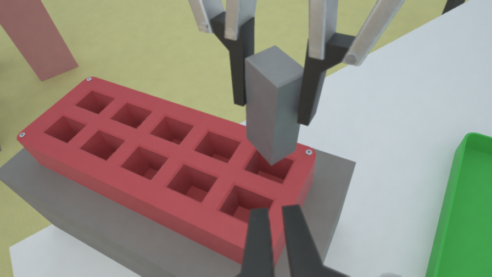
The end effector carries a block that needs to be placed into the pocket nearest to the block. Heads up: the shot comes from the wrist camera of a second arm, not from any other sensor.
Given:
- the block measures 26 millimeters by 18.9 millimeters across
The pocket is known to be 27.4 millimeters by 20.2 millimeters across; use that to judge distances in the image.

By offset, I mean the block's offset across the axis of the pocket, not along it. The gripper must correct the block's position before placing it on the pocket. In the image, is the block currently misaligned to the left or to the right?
To the right
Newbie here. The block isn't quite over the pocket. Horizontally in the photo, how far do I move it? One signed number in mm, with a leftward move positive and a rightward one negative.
+1.4 mm
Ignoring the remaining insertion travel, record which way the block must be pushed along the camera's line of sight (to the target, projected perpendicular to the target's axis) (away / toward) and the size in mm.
Toward, 2.0 mm
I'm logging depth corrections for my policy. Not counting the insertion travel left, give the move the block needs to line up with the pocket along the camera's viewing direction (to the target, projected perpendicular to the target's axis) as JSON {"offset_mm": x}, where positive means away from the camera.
{"offset_mm": -2.0}
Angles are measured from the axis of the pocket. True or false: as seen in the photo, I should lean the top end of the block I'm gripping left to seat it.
True
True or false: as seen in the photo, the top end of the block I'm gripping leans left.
False
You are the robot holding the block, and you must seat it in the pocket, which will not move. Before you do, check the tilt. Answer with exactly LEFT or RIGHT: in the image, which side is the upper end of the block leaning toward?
RIGHT
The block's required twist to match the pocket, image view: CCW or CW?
CCW
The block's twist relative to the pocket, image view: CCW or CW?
CW
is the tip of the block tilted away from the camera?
yes
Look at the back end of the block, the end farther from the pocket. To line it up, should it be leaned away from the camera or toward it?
Away
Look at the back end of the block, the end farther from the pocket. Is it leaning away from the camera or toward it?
Toward it
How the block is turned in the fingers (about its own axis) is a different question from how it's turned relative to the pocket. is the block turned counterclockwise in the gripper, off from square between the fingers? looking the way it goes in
no
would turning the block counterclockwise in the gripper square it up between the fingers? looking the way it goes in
yes
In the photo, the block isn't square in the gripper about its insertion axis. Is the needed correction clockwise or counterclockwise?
Counterclockwise
